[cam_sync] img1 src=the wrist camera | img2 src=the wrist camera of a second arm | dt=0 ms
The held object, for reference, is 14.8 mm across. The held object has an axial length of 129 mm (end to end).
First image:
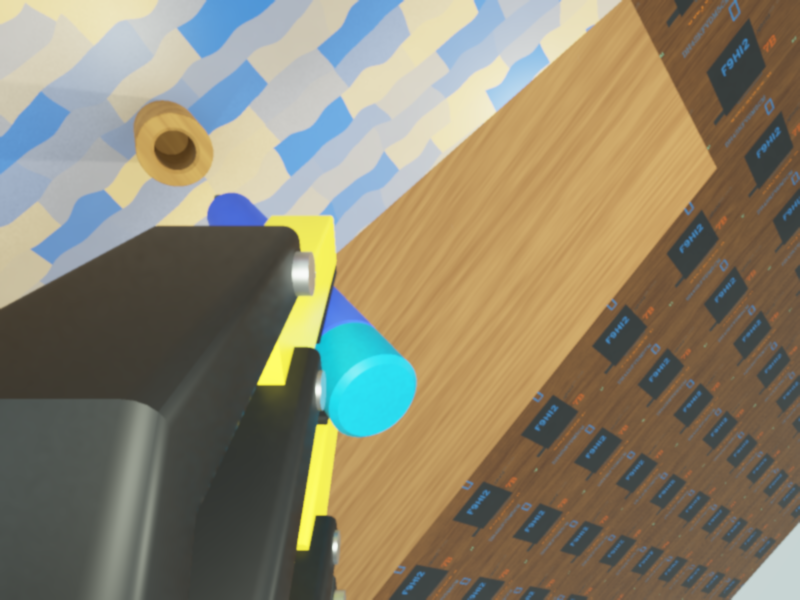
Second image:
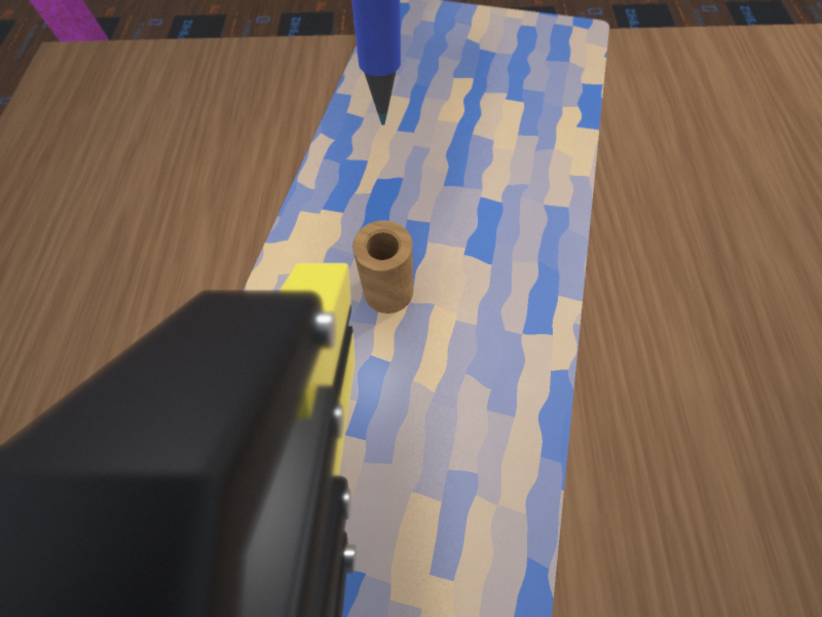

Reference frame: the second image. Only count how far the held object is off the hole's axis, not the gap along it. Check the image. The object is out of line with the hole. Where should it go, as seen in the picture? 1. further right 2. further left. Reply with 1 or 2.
2
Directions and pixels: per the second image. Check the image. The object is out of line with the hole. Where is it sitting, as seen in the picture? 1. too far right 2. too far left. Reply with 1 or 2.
1
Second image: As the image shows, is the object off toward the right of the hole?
Yes
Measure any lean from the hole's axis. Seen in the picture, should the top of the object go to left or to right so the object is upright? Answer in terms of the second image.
left
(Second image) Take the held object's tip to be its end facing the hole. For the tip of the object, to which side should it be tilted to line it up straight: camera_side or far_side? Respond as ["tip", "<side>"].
["tip", "far_side"]
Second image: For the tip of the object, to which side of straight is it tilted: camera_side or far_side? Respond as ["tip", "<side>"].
["tip", "camera_side"]
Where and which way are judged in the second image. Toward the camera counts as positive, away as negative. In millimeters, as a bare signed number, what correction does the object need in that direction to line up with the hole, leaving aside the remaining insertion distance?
2.7
